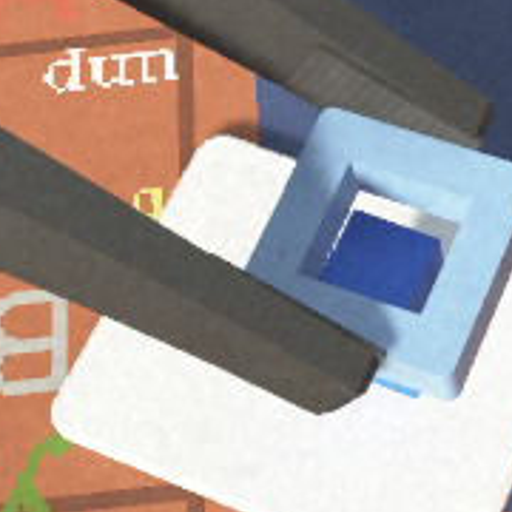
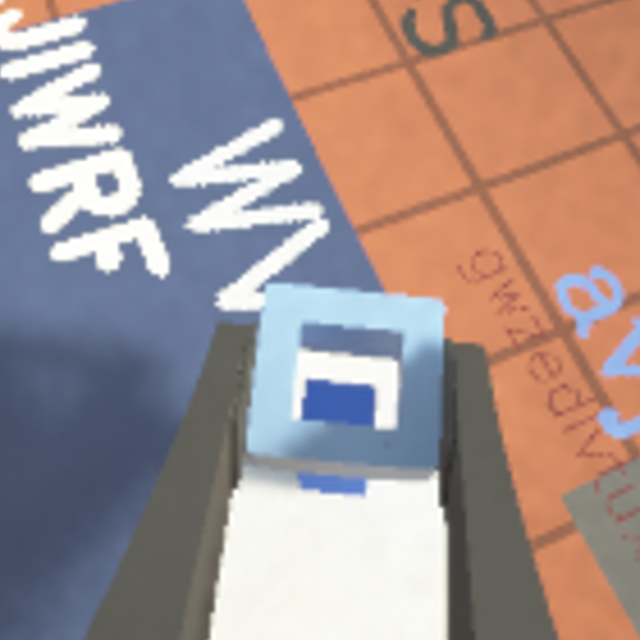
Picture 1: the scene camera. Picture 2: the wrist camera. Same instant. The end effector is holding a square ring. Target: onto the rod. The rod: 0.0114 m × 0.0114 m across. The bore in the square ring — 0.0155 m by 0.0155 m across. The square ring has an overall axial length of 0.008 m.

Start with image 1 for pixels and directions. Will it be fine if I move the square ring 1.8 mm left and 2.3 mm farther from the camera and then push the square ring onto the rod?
Not yet. Tilt the square ring's top 2° right, pivoting on its leading end. Then make that move, and push it straight on.

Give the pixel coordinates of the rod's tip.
[377, 262]

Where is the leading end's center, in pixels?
[393, 264]

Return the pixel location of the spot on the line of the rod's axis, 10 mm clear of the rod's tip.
[368, 223]

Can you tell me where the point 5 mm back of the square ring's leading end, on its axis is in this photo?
[387, 246]

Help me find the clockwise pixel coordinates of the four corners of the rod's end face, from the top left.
[354, 207], [439, 239], [400, 319], [313, 286]

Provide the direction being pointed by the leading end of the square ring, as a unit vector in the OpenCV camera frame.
[0.10, 0.52, 0.85]

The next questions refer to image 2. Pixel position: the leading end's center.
[346, 392]

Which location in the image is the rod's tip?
[338, 415]

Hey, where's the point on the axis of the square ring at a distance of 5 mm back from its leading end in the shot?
[347, 380]

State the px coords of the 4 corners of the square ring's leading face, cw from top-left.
[265, 302], [438, 319], [432, 484], [246, 467]

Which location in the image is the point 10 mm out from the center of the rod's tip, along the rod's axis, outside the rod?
[339, 391]

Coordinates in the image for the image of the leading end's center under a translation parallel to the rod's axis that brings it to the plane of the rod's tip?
[345, 399]

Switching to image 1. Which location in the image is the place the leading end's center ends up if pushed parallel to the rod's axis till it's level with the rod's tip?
[395, 276]
